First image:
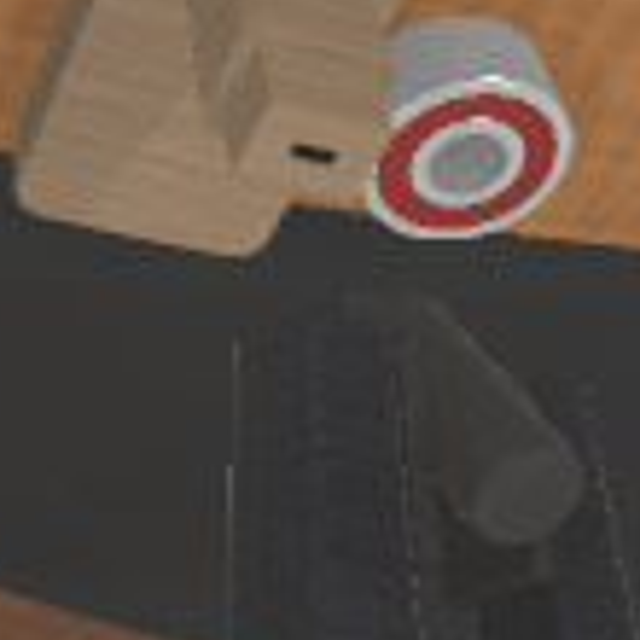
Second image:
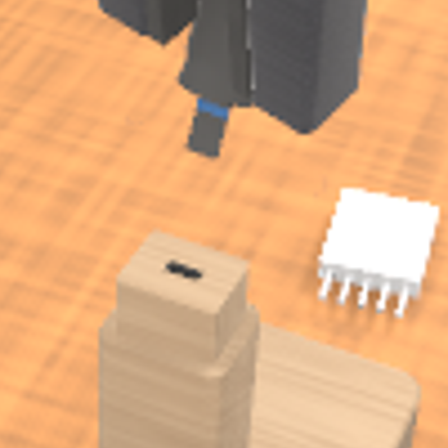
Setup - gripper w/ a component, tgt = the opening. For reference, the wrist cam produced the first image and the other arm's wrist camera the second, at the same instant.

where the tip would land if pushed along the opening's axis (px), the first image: (327, 156)
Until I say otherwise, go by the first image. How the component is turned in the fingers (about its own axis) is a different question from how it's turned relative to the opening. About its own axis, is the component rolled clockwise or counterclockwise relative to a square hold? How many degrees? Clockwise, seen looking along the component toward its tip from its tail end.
Unclear from this view: somewhere between 5° counterclockwise and 55° counterclockwise. A closer look or another angle would help.
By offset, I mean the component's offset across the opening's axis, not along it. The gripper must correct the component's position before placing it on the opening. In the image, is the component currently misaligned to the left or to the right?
To the right
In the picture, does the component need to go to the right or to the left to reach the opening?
It needs to go to the left.
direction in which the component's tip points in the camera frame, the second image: [-0.28, 0.90, 0.35]
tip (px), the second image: (201, 153)
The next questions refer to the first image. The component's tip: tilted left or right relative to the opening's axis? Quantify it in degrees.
left, 14°
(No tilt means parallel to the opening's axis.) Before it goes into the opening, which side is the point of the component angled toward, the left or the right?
It's angled toward the left.
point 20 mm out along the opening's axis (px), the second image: (190, 141)
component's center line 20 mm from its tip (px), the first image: (460, 415)
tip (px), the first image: (362, 296)
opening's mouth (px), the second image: (183, 270)
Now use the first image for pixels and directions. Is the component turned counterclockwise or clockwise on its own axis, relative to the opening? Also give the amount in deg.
Unclear from this view: somewhere between 32° clockwise and 17° counterclockwise. I'd look again from closer, or from another side.
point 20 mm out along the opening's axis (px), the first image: (350, 306)
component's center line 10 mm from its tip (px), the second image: (223, 73)
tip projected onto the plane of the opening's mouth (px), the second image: (194, 273)
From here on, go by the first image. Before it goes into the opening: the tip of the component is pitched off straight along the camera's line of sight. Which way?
Away from the lens
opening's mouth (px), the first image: (313, 154)
